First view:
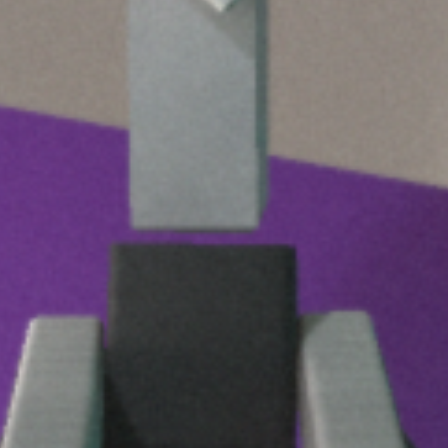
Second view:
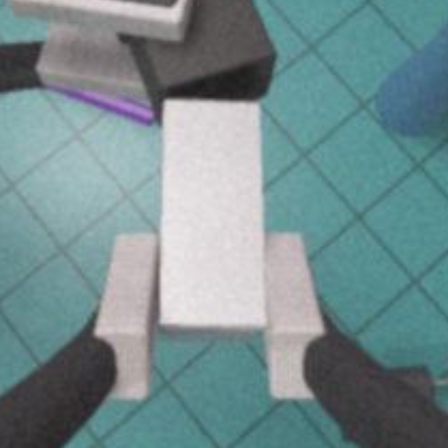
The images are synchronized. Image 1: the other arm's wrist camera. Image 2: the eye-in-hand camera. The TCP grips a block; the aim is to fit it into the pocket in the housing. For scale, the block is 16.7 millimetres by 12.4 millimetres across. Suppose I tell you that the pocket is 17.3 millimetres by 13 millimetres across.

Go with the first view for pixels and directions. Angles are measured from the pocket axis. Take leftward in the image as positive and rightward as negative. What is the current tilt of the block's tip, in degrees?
-2°
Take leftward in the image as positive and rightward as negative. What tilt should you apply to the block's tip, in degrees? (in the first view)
2°
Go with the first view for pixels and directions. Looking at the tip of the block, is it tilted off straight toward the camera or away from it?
Away
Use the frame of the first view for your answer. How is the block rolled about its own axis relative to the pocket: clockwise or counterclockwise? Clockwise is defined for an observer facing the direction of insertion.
clockwise
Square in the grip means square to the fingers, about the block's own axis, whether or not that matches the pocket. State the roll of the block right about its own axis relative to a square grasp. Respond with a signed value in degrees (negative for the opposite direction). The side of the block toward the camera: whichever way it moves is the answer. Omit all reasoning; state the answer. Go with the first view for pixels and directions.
-5
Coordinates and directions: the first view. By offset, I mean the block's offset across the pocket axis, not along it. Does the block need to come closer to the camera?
No.
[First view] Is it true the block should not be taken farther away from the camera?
No
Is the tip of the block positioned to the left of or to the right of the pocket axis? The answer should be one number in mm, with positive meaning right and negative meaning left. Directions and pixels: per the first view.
-1
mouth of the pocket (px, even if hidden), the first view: (209, 259)
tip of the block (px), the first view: (203, 218)
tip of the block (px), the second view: (209, 114)
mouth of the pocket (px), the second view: (216, 92)
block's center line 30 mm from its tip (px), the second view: (209, 276)
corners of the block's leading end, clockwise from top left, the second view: (168, 99), (254, 102), (247, 128), (165, 125)
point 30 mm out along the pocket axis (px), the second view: (277, 240)
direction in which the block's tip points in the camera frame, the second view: [-0.01, -0.90, 0.44]
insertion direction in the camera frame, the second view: [-0.35, -0.85, 0.39]
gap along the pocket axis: 4 mm
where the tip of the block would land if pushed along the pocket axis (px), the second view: (201, 96)
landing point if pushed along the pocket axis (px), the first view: (202, 255)
